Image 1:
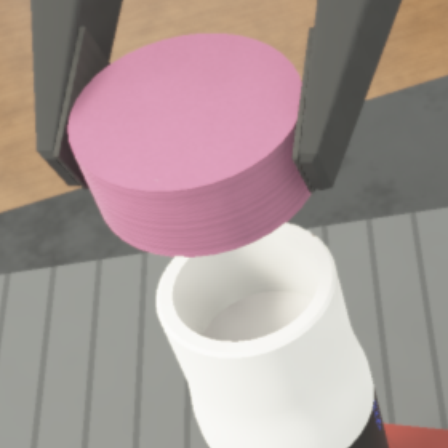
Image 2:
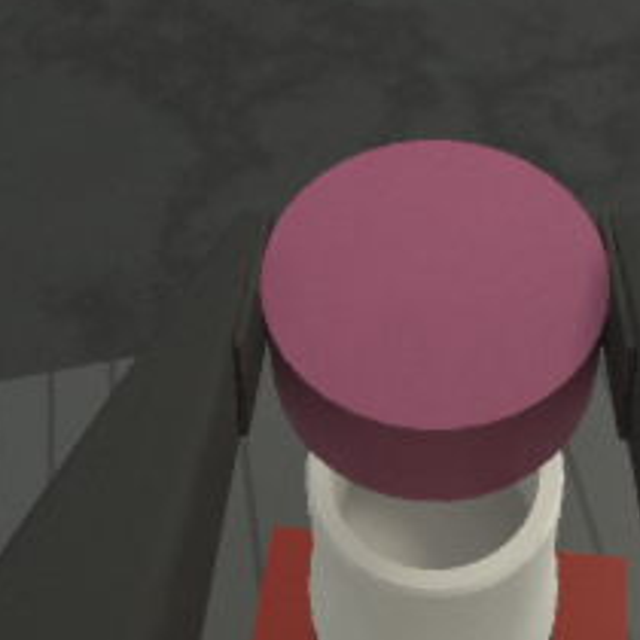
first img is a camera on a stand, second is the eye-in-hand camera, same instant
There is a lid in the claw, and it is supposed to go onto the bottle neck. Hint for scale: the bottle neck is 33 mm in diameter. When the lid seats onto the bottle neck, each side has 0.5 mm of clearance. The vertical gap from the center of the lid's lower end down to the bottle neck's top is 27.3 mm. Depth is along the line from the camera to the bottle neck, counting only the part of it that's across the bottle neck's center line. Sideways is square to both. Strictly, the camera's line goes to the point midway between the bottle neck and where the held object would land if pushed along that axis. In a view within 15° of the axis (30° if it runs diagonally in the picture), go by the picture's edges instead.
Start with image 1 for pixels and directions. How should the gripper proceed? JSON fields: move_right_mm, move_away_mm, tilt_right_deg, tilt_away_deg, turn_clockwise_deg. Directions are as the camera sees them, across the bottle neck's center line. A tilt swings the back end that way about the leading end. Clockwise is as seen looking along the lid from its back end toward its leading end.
{"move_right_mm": -0.3, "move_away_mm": -0.2, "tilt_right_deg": 0, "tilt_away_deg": 0, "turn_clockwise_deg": 0}
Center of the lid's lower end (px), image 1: x=210, y=175
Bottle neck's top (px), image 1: x=246, y=283
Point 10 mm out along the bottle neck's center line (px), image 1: x=233, y=246
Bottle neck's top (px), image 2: x=434, y=464
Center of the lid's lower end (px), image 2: x=434, y=349
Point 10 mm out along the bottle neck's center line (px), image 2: x=434, y=424
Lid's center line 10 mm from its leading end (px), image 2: x=434, y=297
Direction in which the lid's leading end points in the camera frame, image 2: [0.00, 0.73, 0.69]
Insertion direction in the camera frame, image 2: [0.00, 0.73, 0.69]
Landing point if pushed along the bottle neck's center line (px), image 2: x=433, y=467
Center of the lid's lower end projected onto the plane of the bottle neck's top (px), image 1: x=247, y=281
